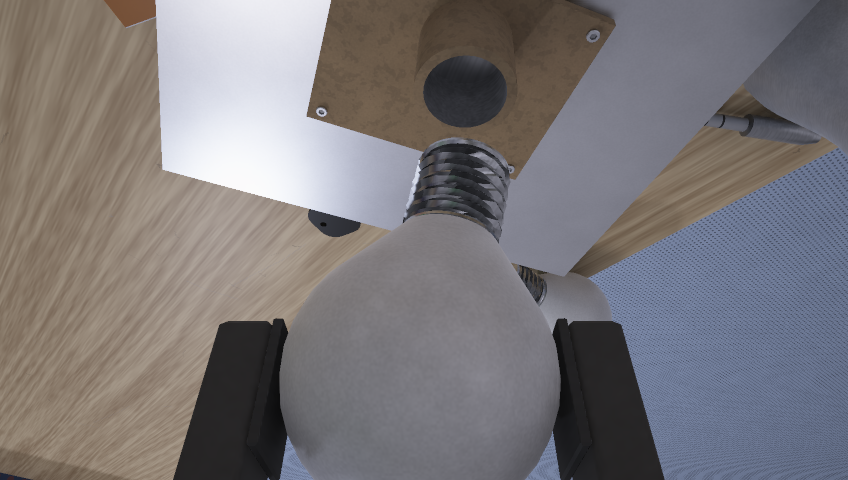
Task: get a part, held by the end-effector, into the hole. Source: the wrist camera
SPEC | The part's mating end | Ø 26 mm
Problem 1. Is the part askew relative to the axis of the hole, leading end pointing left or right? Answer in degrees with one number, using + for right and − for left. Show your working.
Leading end at (464, 168)
50 mm back along its center line: (429, 332)
If it were straight, that would be at (462, 323)
The difference has a component of 34.1 px left
At about 4.51 px/mm, that's 34.1 / 4.51 = 7.6 mm
Its back end leans asin(7.6 / 50) = 9° that way, so its leading end points right
Final answer: 9
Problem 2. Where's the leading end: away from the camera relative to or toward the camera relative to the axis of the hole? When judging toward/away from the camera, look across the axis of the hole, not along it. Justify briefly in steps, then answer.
Leading end at (464, 168), hole at (464, 93)
Gap along the axis ≈ 34.1 mm
Pushed straight in, it lands at (465, 96)
Its miss has a component of 2.5 px away from the camera
Scale that way ≈ 2.71 px/mm
Offset = 2.5 / 2.71 = 0.9 mm
Final answer: Away
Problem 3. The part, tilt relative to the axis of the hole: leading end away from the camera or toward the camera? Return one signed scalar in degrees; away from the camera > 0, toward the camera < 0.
-7
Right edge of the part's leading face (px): (507, 173)
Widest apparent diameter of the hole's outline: 84 px
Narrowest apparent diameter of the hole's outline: 72 px
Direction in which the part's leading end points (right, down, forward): [0.20, -0.82, 0.54]
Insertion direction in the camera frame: [0.05, -0.76, 0.65]
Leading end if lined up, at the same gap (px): (464, 165)
